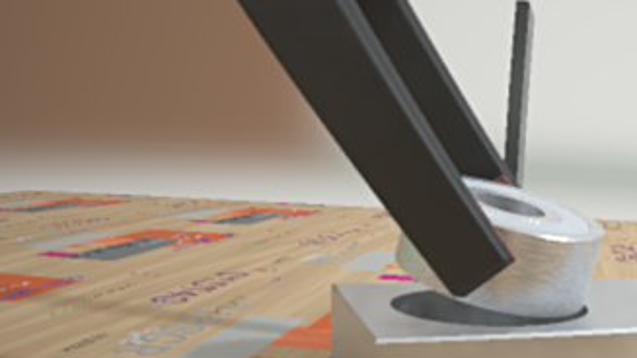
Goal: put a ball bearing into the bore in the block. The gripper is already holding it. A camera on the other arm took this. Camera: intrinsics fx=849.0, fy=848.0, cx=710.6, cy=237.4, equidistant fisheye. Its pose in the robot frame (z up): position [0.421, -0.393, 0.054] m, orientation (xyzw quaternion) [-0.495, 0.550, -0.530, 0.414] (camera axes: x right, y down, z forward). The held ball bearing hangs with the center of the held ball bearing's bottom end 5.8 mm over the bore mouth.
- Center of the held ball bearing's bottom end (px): [489, 276]
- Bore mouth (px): [489, 305]
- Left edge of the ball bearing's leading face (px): [395, 252]
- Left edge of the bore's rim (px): [390, 301]
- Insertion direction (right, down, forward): [-0.07, 0.99, 0.10]
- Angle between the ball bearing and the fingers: 52°
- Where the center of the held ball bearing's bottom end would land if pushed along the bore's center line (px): [489, 302]
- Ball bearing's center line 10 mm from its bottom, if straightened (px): [491, 232]
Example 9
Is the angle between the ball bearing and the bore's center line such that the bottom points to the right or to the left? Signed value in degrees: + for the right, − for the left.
-12
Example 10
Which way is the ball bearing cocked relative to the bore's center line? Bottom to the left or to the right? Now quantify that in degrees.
12° left
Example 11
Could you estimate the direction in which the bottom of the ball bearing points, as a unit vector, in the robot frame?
[0.12, 0.22, -0.97]
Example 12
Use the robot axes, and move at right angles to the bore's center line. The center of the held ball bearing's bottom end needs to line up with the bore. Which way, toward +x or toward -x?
-x
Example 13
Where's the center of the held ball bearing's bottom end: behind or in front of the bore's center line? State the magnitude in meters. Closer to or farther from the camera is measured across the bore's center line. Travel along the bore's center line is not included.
Hard to tell from this view: somewhere between 0.001 m in front and 0.009 m behind. A closer look or another angle would help.
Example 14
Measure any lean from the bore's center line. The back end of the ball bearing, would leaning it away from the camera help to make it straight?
Yes
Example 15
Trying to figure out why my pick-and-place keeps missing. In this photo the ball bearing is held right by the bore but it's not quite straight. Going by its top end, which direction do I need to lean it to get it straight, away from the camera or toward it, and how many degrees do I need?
Away from the camera, 8°
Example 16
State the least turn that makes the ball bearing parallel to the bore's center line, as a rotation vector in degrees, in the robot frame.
[-13, 7, 0]
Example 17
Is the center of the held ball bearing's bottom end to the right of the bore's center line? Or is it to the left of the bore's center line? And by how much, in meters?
0.000 m
